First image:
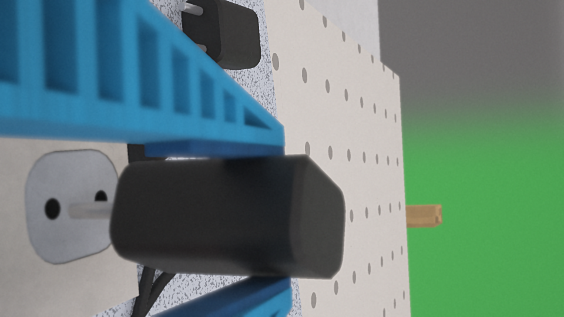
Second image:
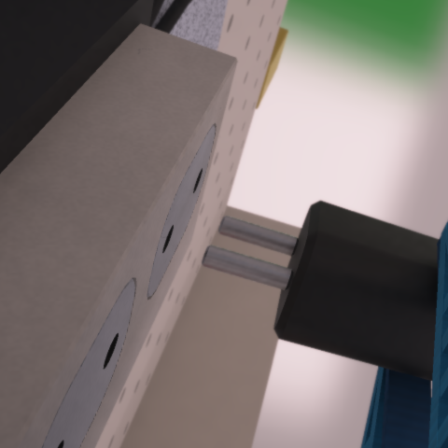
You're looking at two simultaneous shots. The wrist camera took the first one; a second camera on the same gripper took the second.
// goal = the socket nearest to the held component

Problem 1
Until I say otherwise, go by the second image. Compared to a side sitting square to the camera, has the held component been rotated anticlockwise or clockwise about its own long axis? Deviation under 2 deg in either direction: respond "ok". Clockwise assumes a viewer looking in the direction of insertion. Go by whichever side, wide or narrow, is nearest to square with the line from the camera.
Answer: Anticlockwise

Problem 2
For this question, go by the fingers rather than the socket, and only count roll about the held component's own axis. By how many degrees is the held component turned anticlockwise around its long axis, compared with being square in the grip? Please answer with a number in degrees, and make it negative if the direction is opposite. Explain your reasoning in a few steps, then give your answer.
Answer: Across its tip, its midline runs from [210, 247] to [216, 229]
Square in the fingers, that would run from [210, 245] to [215, 230]
So it's rolled about 19° clockwise
So: -19

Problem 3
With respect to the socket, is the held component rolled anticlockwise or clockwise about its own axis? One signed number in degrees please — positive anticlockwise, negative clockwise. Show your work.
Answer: Across its tip, its midline runs from [210, 247] to [216, 229]
Matched to the socket, that would run from [210, 245] to [215, 231]
So it's rolled about 23° clockwise
So: -23

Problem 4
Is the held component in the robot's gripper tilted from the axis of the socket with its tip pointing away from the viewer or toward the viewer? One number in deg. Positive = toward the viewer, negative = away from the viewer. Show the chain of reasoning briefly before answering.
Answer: If it were straight, the held component would be seen about 86° from end-on
It's seen about 87° from end-on
Its rear end leans 87 - 86 = 1° away from the viewer, so its tip points toward the viewer
So: +1

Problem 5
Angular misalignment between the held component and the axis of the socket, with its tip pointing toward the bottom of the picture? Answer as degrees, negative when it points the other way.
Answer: -1

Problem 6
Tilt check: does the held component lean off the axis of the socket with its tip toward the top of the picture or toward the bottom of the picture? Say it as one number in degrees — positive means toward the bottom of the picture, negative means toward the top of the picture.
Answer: -1

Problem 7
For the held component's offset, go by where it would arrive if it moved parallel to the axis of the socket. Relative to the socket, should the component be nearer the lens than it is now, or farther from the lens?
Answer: Nearer

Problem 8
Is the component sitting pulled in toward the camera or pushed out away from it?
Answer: Pushed out away from the camera, 1.7 mm.
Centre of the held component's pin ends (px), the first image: [96, 219]
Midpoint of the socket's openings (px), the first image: [78, 204]
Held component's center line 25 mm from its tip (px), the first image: [177, 219]
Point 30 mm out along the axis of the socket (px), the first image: [172, 201]
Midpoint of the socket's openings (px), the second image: [183, 208]
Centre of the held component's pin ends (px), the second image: [213, 238]
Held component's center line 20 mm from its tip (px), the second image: [307, 266]
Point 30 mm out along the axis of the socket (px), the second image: [327, 251]
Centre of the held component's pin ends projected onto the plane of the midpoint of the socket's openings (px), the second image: [177, 228]
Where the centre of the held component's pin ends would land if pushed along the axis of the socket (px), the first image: [75, 220]

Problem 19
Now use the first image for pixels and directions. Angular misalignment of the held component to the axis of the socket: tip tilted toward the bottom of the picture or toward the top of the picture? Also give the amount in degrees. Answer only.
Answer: 1 deg up
